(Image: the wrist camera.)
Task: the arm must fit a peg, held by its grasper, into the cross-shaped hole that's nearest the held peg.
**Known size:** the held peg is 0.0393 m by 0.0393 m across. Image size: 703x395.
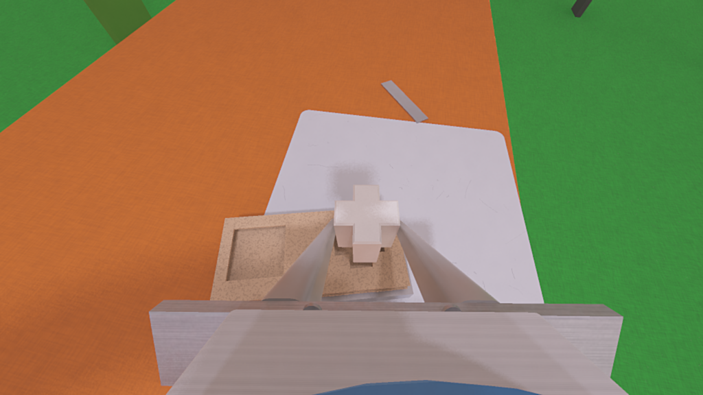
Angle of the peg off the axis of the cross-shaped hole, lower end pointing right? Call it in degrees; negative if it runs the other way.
2
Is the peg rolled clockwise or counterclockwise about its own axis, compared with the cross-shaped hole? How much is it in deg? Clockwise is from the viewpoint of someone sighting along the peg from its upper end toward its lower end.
6° clockwise
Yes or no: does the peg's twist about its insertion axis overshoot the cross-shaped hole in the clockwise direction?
Yes
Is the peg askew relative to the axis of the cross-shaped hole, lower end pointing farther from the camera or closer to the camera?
farther
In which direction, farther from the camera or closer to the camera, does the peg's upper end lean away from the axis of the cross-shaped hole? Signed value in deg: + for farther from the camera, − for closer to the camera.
-4
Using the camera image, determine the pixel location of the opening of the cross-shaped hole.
(358, 243)
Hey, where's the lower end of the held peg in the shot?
(364, 236)
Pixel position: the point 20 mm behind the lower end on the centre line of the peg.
(365, 227)
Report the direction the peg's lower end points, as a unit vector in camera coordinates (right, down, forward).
[0.02, 0.46, 0.89]
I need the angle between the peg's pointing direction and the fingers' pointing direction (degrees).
38
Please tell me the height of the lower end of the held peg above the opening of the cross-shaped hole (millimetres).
14.9
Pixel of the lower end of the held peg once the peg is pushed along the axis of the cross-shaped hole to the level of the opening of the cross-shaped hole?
(363, 244)
